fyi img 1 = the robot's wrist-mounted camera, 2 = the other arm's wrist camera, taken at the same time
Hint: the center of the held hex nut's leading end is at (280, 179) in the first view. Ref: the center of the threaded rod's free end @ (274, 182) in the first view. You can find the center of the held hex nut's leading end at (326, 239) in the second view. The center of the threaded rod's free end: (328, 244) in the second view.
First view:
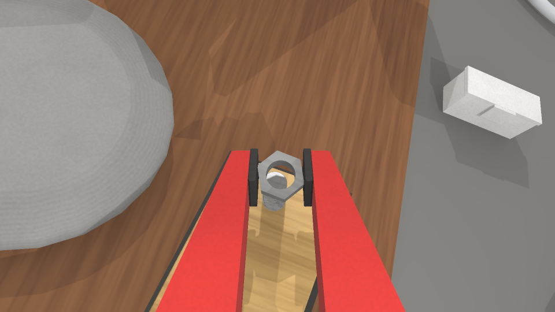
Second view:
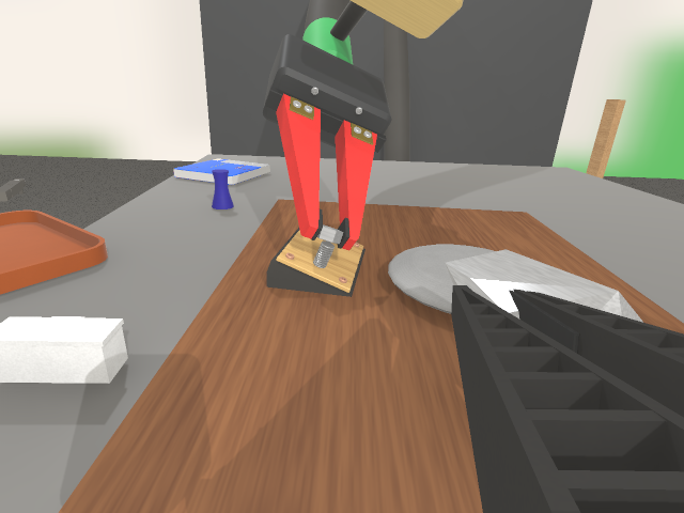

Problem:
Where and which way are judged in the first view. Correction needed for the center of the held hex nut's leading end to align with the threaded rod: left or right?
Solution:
Left

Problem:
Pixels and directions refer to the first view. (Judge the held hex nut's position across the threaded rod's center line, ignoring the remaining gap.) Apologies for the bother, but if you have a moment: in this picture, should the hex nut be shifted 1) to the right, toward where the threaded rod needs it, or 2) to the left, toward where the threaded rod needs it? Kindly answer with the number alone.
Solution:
2

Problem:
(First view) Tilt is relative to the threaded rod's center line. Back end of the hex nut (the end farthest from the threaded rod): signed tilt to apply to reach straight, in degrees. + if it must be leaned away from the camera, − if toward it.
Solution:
18°

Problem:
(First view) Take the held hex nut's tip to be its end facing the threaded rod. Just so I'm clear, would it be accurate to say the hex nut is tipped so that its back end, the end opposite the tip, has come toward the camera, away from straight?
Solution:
Yes

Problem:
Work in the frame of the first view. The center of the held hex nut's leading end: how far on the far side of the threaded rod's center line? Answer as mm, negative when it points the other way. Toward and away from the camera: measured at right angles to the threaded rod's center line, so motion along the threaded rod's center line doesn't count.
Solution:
-0.1

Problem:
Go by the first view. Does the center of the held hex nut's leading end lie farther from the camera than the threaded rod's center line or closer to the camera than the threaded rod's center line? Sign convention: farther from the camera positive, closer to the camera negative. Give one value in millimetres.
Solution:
-0.1

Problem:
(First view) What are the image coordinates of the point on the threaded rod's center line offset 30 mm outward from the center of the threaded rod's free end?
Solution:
(276, 126)

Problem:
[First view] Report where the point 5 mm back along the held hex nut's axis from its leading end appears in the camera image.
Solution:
(280, 175)

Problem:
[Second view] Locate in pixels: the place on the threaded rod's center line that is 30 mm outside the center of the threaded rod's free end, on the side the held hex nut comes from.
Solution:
(349, 194)

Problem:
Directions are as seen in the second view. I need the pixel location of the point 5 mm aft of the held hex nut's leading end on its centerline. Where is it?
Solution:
(329, 231)

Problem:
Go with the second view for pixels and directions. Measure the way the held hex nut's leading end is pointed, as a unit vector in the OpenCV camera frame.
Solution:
[-0.32, 0.94, 0.12]

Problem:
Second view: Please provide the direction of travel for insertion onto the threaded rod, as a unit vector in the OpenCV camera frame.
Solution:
[-0.38, 0.83, 0.41]

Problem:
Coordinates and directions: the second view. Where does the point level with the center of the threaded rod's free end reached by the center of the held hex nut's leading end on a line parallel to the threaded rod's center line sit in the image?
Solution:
(325, 243)

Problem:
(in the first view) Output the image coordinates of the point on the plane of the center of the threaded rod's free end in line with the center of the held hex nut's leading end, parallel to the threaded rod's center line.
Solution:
(280, 182)

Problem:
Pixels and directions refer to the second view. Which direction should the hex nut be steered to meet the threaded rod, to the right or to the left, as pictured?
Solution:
It should be steered to the right.

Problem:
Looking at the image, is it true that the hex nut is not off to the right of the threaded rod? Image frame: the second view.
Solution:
Yes
